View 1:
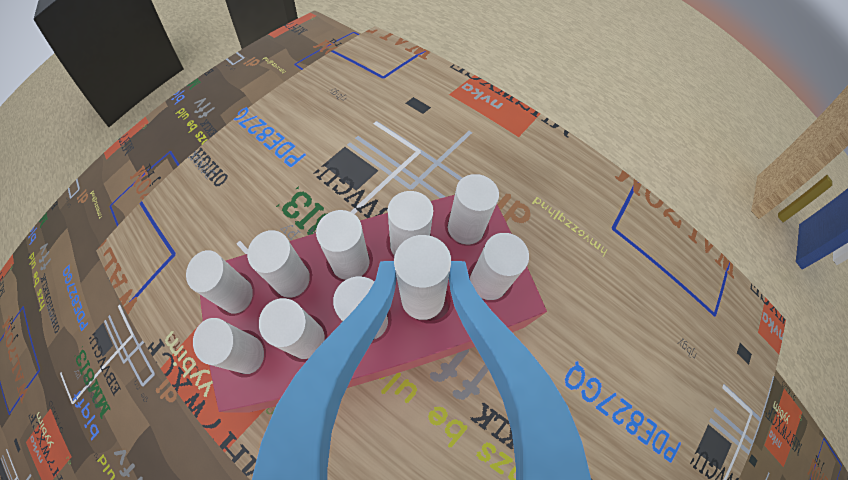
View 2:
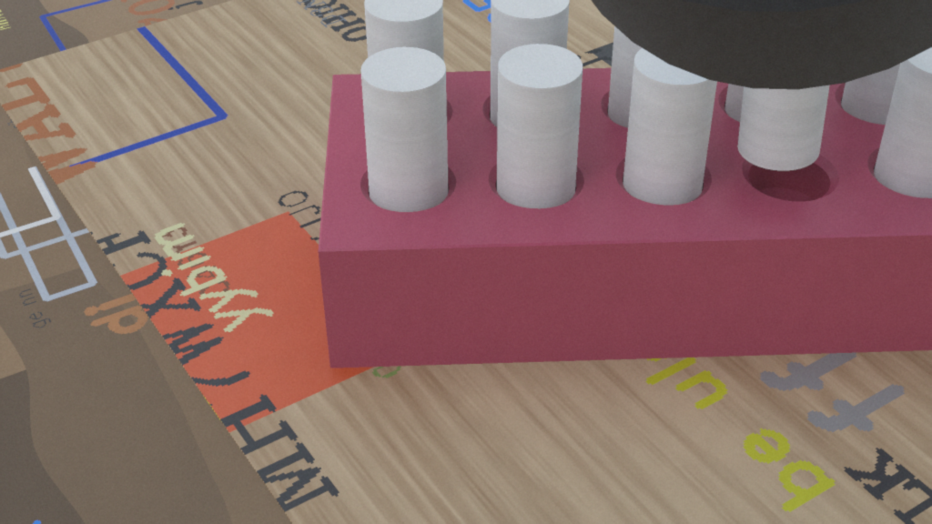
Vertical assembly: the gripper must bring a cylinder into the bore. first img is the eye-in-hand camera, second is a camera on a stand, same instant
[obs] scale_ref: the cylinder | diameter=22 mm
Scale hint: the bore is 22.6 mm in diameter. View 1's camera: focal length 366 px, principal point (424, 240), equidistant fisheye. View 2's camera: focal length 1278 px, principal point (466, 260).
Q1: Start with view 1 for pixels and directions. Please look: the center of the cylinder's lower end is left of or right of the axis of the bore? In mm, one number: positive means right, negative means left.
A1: -3.8
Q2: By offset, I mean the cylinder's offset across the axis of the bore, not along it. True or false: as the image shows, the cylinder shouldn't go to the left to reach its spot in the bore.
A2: True
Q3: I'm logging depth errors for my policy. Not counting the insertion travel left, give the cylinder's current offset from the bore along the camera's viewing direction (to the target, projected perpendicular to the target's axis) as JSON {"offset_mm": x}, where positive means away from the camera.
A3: {"offset_mm": -3.1}
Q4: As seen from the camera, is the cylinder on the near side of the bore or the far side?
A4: near
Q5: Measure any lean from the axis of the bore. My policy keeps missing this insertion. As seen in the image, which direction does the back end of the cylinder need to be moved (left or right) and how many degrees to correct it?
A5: Right, 3 degrees
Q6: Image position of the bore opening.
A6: (430, 299)
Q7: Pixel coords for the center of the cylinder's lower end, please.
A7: (422, 298)
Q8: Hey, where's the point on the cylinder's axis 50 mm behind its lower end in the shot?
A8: (422, 260)
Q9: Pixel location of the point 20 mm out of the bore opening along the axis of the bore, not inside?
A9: (432, 288)
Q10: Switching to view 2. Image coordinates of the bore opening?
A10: (790, 172)
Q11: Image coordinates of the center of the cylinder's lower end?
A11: (778, 148)
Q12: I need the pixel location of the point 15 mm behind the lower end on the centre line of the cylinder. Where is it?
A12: (784, 100)
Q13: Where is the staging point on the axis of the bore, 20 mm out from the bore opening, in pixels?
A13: (801, 112)
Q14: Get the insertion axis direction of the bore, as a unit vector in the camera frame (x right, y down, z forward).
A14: [0.01, 0.77, 0.64]
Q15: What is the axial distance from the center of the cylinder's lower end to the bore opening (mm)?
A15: 9.1 mm
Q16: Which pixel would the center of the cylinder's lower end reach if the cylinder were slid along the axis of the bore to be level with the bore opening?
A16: (773, 174)
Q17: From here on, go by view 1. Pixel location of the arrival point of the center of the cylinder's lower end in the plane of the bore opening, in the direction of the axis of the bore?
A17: (422, 303)
